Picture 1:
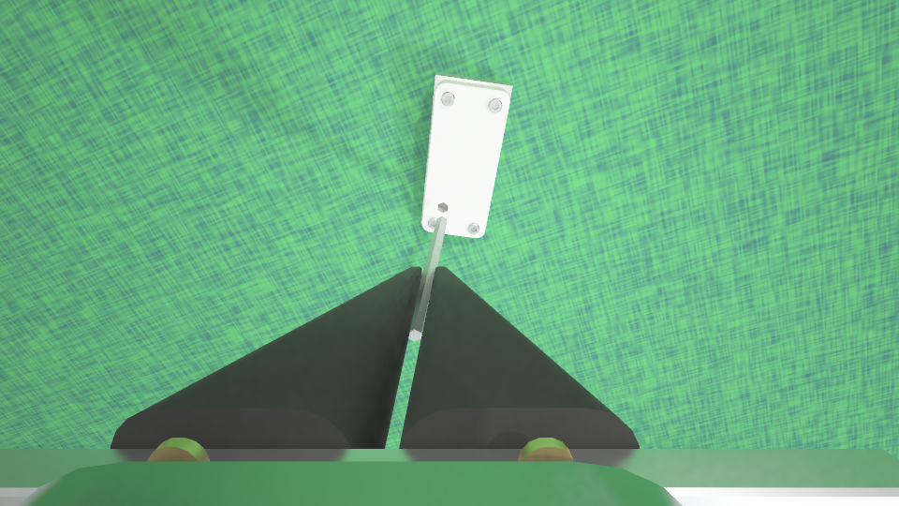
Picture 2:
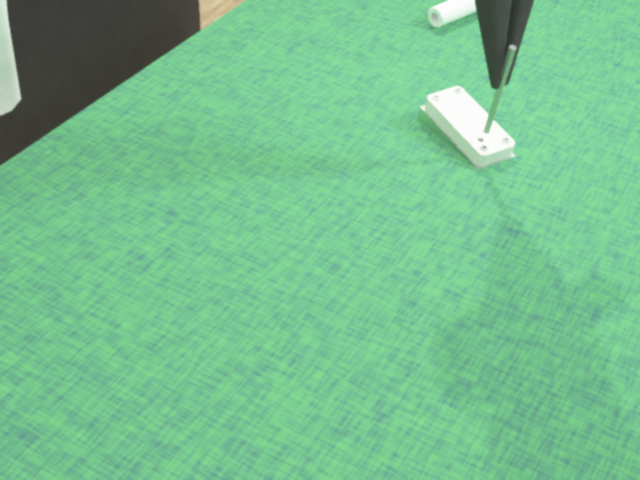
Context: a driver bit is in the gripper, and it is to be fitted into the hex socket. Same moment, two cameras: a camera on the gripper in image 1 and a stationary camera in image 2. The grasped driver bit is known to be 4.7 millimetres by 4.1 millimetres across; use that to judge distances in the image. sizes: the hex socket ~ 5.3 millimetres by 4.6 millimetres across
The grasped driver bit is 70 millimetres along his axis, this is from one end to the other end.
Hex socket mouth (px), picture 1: x=442, y=207
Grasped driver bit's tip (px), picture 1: x=442, y=220
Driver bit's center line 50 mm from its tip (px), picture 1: x=425, y=291
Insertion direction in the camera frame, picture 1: [0.04, -0.50, 0.86]
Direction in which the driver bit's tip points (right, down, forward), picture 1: [0.09, -0.52, 0.85]
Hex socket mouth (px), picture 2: x=480, y=139
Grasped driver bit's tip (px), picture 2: x=486, y=132
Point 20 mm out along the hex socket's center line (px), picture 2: x=487, y=116
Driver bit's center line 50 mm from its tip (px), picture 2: x=504, y=73
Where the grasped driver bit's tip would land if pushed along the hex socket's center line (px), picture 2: x=483, y=141
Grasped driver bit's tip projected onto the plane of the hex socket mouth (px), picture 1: x=443, y=212
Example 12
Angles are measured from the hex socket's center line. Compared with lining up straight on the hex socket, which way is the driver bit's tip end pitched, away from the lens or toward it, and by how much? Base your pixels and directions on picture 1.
Toward the lens, 2°
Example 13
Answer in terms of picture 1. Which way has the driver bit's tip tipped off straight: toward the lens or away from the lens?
Toward the lens, by 2°.
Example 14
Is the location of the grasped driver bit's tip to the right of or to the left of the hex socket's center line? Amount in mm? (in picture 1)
Right, 1 mm
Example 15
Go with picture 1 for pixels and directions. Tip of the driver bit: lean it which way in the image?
Left
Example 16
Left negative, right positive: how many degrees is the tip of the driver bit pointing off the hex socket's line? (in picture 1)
2°
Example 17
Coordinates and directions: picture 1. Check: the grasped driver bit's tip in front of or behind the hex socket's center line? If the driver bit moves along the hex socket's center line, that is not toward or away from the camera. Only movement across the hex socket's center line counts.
Behind
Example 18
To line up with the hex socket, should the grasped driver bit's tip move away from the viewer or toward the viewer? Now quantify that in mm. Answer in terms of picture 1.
Toward, 2 mm
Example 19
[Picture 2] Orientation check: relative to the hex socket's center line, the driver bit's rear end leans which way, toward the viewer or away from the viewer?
Toward
